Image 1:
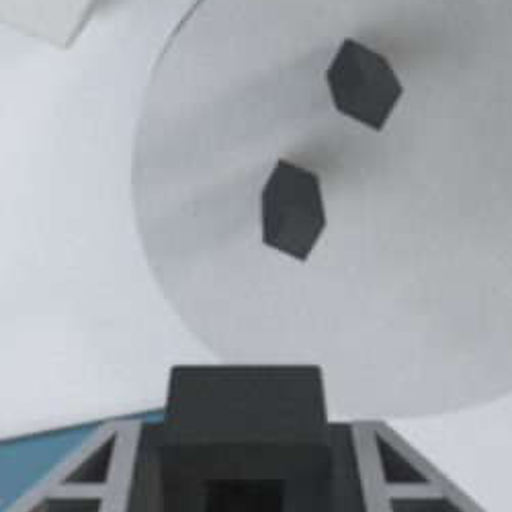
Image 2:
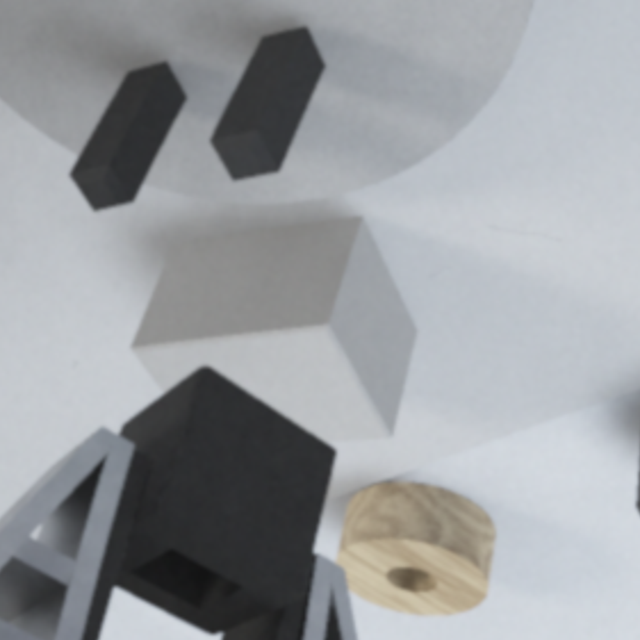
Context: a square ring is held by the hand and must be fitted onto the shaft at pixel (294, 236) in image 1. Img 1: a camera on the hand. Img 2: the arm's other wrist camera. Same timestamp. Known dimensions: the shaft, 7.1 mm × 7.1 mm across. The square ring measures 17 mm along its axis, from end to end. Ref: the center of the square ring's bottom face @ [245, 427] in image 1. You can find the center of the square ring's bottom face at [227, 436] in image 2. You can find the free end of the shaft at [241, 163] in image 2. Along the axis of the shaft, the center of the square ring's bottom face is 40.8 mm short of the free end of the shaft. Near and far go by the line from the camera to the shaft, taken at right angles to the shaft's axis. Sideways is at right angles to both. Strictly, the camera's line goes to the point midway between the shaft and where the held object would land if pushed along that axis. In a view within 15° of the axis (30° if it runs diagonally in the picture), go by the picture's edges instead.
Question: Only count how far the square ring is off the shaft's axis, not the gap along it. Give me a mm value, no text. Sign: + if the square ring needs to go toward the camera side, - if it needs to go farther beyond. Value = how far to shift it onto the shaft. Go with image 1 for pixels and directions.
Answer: 7.3
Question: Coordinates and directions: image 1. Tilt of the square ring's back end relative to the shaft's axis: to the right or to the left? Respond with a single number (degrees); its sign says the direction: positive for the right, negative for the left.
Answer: 0
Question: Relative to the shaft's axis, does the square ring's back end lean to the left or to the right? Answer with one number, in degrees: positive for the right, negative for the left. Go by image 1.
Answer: 0
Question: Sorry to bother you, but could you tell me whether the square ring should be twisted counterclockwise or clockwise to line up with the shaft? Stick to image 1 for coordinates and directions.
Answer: Clockwise
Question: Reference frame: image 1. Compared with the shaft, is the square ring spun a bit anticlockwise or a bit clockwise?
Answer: anticlockwise
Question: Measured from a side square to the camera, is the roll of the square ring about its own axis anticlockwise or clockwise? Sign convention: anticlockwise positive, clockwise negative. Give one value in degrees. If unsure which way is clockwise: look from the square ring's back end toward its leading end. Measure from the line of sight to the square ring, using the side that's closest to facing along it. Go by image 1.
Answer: 0
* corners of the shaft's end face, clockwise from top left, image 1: [288, 217], [315, 230], [301, 255], [274, 243]
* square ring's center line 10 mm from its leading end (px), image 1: [245, 475]
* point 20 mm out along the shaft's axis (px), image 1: [301, 293]
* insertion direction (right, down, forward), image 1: [0.00, -0.60, 0.80]
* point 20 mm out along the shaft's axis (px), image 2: [191, 280]
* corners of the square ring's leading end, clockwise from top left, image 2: [119, 424], [205, 360], [341, 449], [247, 501]
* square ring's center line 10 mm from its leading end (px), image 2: [202, 520]
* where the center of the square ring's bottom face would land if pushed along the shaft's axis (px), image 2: [321, 167]
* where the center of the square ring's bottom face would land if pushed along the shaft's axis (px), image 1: [245, 283]
